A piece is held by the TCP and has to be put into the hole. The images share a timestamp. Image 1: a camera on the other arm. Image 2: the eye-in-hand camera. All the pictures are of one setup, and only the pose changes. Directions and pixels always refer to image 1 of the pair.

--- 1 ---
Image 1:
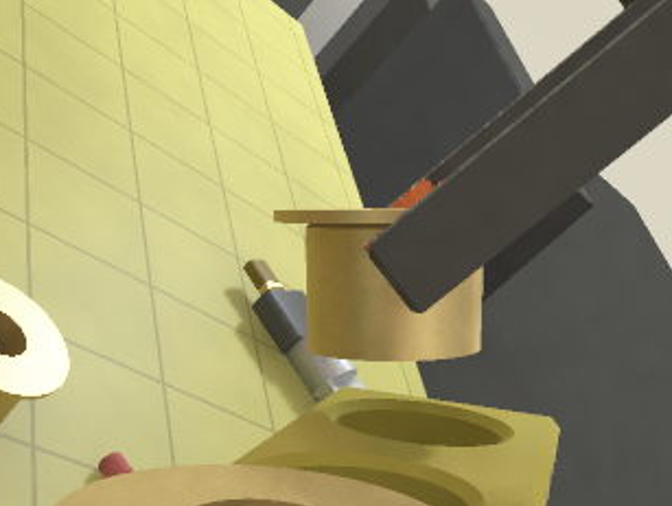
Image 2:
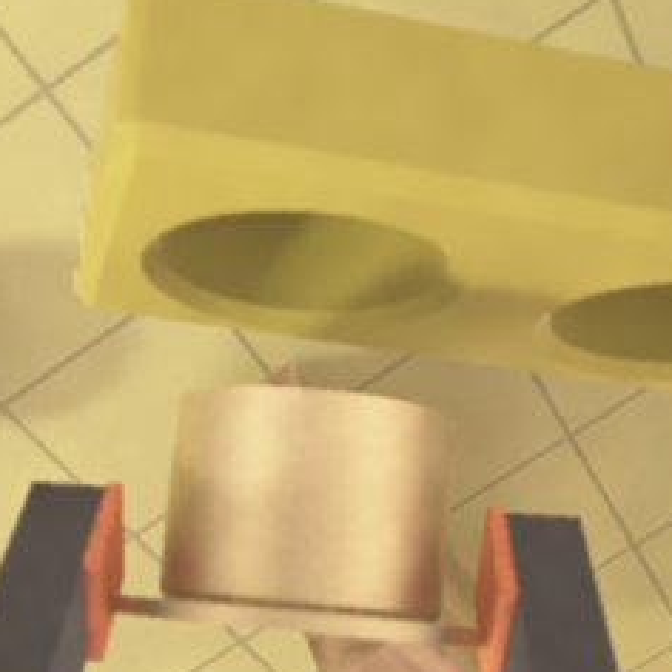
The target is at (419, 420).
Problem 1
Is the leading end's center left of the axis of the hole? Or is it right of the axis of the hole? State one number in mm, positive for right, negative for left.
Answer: -6.5

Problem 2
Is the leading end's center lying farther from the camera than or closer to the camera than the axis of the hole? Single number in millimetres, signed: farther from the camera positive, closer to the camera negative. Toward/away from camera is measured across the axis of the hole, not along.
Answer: -3.1

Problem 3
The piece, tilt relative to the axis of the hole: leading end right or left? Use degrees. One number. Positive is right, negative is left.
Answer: +6
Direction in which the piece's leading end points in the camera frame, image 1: [0.01, 0.96, 0.29]

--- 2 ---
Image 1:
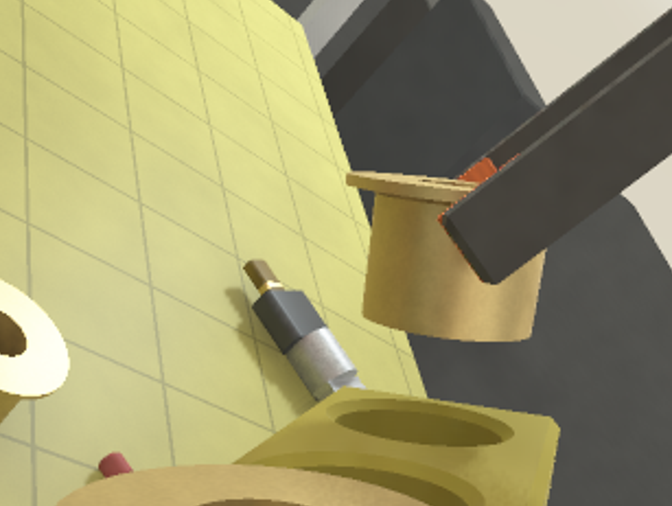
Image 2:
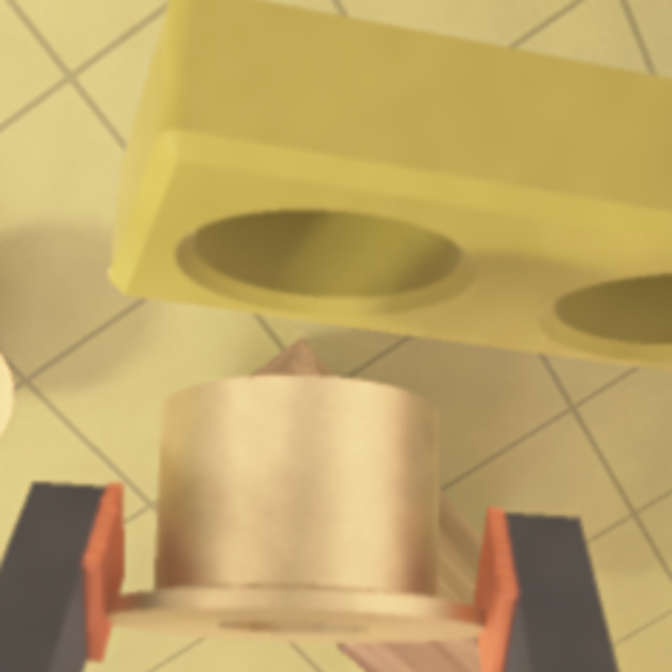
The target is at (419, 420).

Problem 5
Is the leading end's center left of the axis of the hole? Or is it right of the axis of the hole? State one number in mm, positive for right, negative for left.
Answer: +2.5

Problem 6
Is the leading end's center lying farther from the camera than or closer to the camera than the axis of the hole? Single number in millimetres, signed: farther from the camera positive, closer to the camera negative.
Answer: +2.1

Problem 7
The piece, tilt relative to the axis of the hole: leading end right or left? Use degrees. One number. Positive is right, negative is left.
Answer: -1
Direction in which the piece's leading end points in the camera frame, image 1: [-0.10, 0.93, 0.35]

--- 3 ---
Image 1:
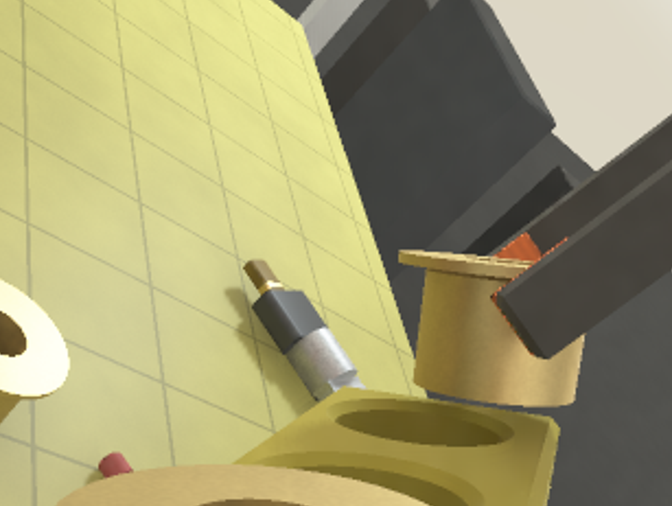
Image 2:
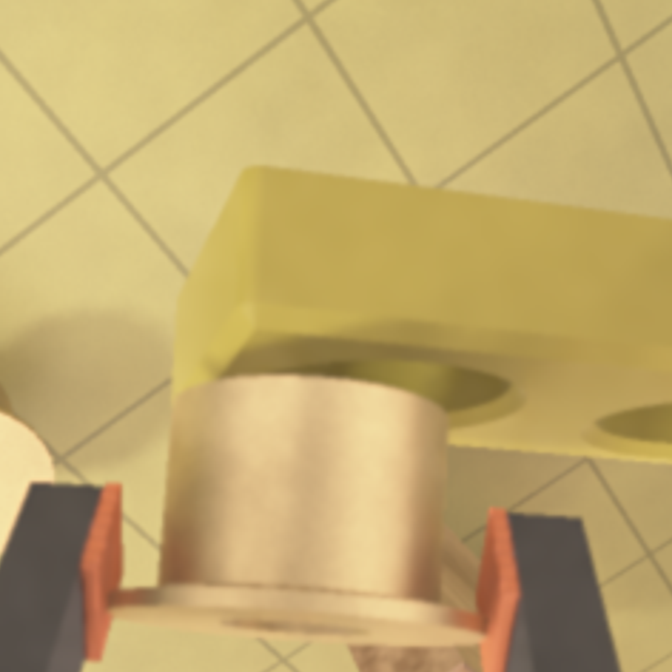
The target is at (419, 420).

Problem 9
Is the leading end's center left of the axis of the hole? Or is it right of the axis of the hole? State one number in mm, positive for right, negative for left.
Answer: +13.3

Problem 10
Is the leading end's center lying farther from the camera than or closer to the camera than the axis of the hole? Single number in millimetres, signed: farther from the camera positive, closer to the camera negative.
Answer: +11.0

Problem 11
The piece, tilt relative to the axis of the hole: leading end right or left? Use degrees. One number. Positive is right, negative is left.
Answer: 0
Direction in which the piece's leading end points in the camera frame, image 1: [-0.10, 0.96, 0.28]

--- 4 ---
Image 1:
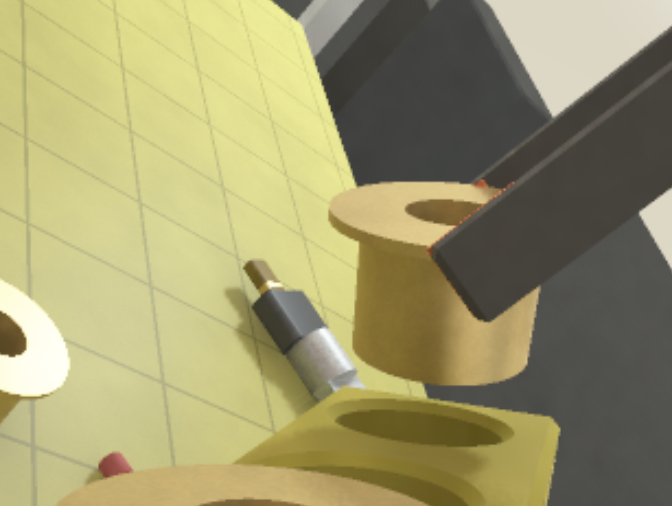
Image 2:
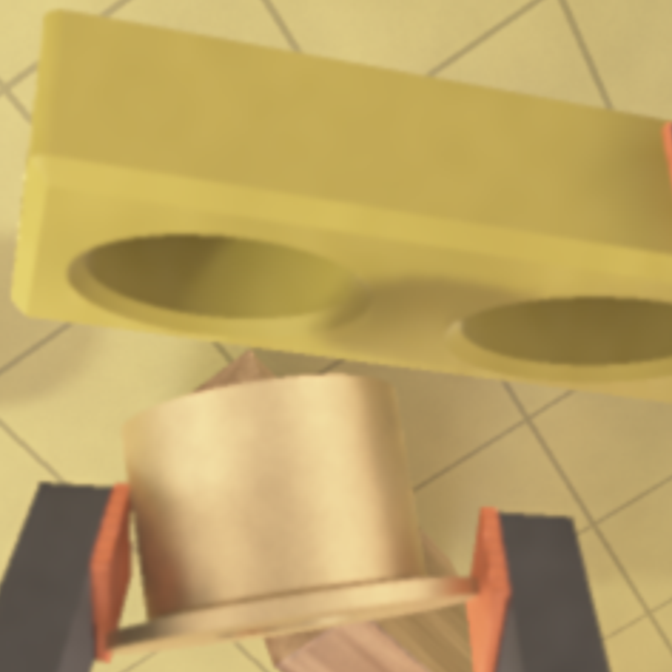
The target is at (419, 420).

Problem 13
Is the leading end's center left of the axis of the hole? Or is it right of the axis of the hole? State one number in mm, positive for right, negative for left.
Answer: +2.0

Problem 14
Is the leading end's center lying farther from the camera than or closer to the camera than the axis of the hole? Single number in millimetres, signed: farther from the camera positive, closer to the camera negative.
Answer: -5.5

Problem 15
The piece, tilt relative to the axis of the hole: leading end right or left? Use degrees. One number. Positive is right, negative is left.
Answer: +1
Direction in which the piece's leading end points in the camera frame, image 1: [-0.05, 0.86, 0.51]
